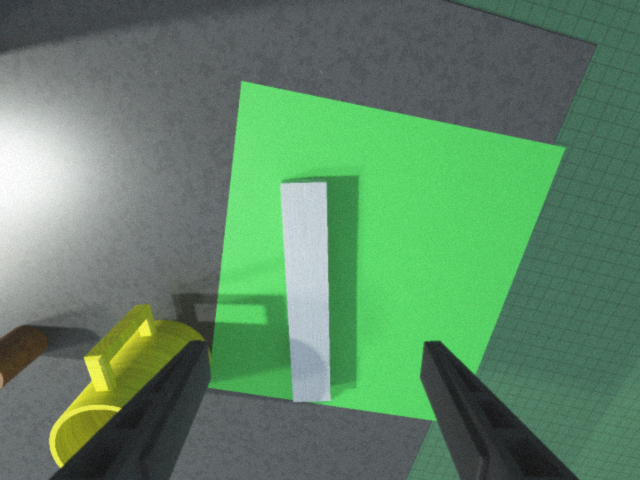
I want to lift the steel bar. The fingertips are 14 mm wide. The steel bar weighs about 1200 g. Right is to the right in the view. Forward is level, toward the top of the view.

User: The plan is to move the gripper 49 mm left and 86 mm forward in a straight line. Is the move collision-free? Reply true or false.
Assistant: true
